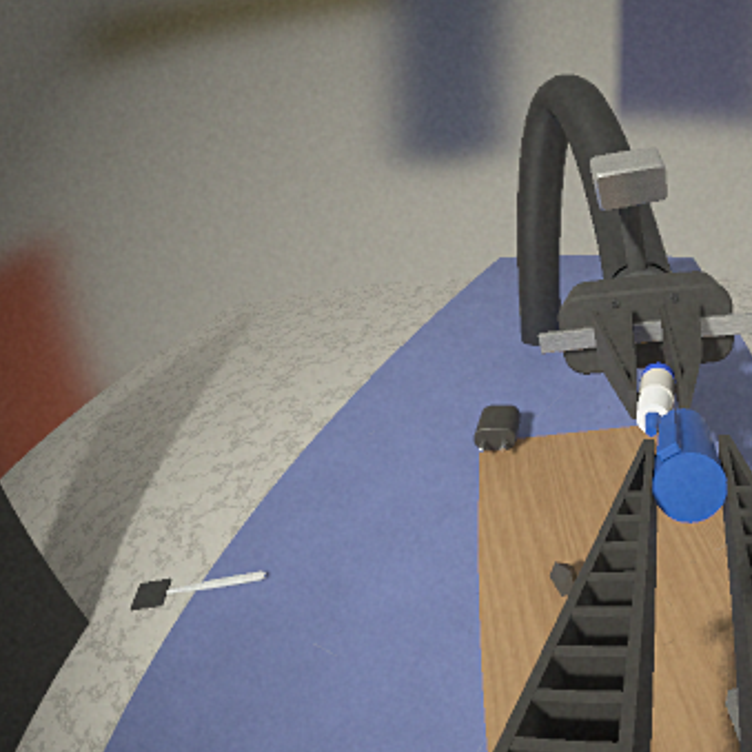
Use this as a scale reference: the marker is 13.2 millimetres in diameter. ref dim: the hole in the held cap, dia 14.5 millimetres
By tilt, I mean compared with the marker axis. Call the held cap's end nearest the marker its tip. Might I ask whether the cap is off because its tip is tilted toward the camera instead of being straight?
No
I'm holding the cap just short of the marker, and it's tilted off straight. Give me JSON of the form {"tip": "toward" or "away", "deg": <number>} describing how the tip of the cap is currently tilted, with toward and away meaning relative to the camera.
{"tip": "away", "deg": 14}
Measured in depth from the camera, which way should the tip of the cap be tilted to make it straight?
Toward the camera
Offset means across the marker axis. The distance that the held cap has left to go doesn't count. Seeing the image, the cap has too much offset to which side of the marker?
The right
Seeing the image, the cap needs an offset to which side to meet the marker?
The left
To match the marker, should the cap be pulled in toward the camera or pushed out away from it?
Pushed out
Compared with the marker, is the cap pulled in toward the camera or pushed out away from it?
Pulled in
